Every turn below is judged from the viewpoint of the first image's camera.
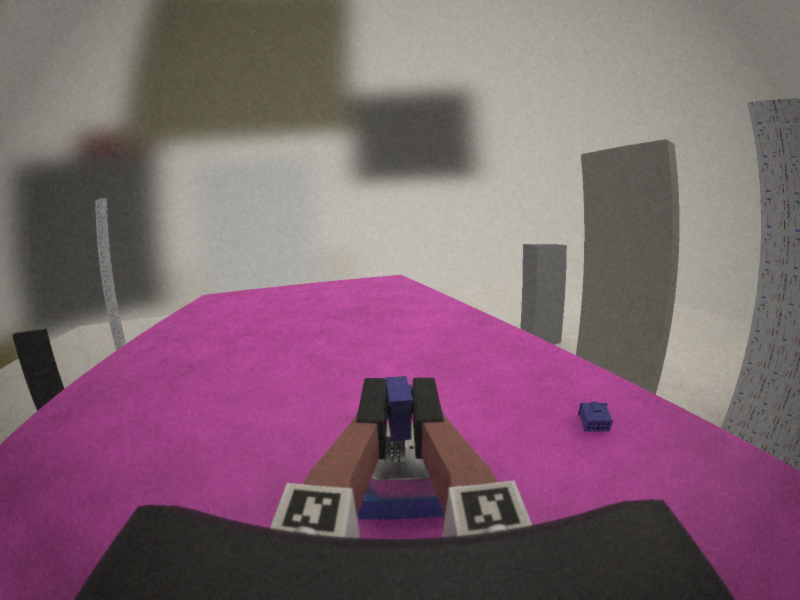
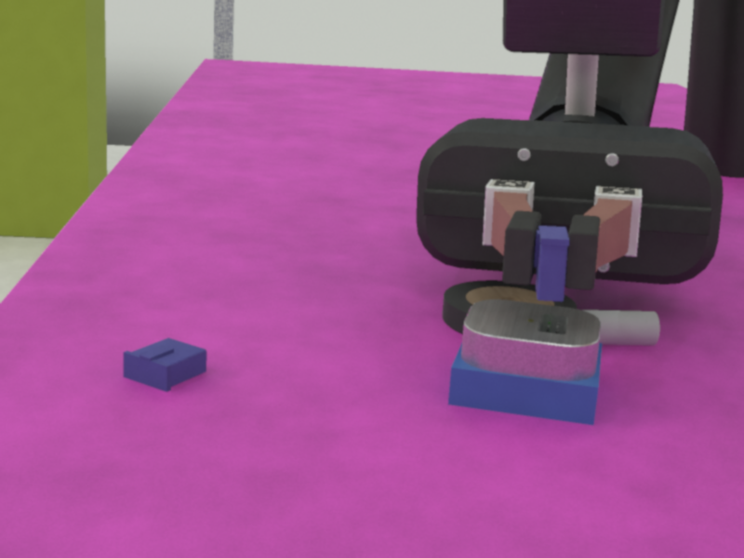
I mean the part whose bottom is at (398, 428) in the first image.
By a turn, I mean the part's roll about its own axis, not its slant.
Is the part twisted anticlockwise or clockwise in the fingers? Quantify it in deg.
Anticlockwise, 6°
